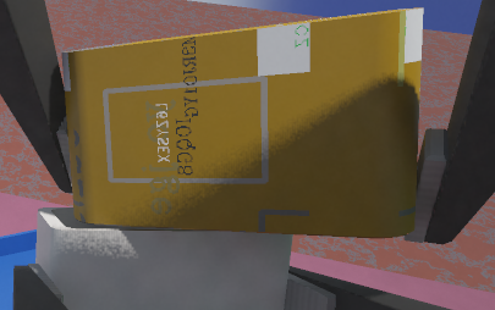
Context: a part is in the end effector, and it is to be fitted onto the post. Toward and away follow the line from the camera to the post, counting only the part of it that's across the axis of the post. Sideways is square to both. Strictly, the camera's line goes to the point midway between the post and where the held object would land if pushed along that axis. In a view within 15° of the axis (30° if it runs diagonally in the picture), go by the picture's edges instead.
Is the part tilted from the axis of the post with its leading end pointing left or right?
right

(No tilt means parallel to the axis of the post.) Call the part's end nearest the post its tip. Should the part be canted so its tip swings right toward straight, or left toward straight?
Left

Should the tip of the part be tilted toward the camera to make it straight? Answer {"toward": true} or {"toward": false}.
{"toward": true}

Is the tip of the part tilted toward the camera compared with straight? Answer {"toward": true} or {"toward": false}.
{"toward": false}

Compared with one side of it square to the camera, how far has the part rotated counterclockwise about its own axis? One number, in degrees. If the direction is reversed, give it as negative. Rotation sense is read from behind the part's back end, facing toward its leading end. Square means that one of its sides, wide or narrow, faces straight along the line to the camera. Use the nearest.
-5.1

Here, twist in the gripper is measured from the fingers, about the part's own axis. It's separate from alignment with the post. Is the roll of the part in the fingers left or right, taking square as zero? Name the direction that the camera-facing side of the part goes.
right

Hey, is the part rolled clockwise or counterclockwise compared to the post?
clockwise

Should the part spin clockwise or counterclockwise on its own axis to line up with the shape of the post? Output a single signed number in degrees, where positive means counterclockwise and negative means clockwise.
31.5

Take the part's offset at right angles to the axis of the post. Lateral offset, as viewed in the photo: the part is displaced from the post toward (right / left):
Right

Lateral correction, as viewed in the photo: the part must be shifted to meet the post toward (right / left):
Left

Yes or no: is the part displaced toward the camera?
Yes

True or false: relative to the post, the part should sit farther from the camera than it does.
True

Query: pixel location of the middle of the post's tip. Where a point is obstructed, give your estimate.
(157, 218)

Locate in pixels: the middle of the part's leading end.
(224, 211)

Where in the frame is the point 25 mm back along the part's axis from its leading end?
(220, 59)

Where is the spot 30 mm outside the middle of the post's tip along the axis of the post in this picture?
(170, 47)

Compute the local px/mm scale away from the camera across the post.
1.4

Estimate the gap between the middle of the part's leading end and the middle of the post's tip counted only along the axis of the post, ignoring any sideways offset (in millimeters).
3.0 mm

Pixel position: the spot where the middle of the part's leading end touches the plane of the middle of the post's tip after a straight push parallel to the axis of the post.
(222, 228)
